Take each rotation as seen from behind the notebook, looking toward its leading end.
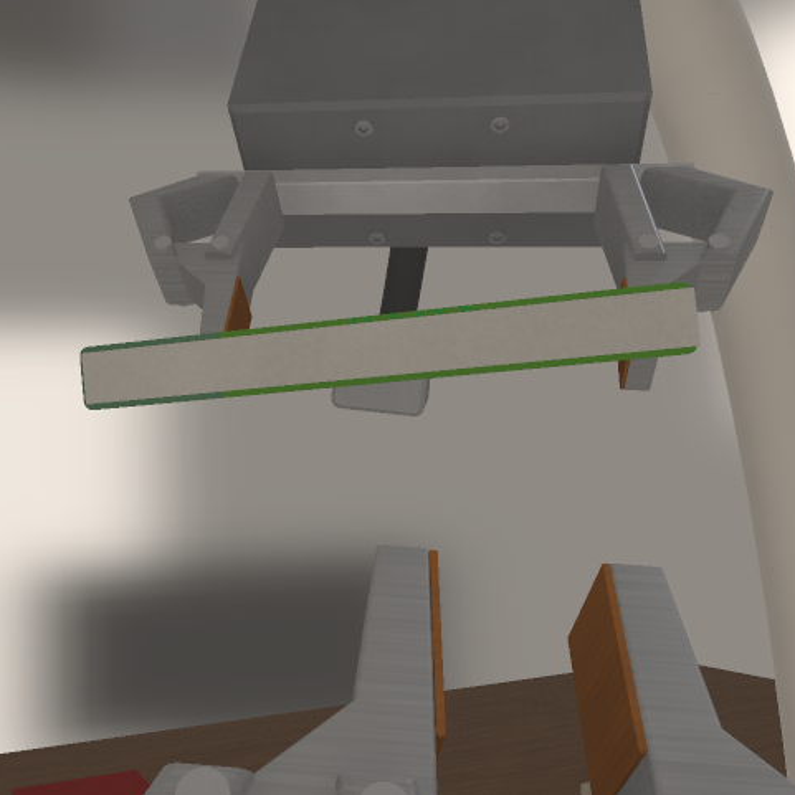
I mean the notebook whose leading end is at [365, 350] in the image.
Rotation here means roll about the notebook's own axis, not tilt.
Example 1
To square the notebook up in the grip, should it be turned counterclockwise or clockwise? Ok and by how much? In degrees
6.9 degrees counterclockwise
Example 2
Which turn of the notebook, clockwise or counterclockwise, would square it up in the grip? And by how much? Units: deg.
6.9 degrees counterclockwise
